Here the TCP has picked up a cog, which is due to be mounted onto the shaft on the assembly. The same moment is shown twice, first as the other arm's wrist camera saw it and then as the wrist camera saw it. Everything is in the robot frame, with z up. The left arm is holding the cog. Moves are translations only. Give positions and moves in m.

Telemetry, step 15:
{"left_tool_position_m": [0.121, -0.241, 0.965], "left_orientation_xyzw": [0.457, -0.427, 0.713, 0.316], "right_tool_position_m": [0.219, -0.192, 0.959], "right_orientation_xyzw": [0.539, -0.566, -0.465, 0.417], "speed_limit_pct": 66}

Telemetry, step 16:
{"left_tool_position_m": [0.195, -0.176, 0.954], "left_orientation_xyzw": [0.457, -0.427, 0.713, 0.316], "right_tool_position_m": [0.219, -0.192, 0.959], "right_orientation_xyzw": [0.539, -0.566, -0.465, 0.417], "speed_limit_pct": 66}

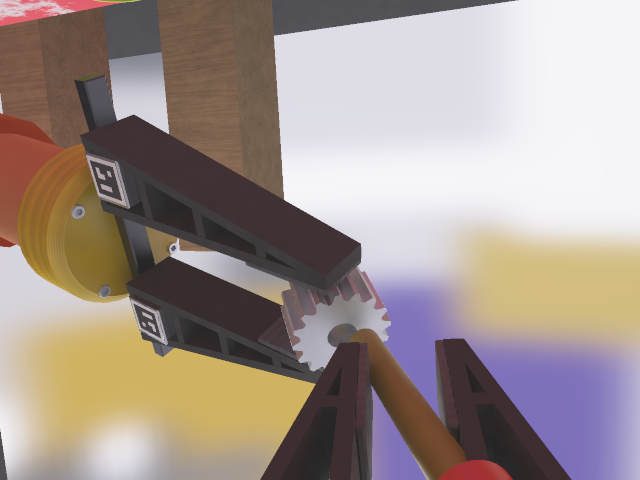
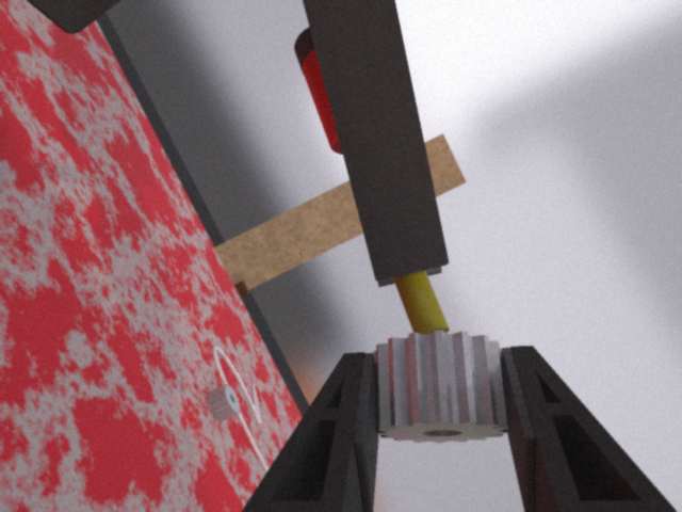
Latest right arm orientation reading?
[0.539, -0.566, -0.465, 0.417]

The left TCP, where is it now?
[0.195, -0.176, 0.954]
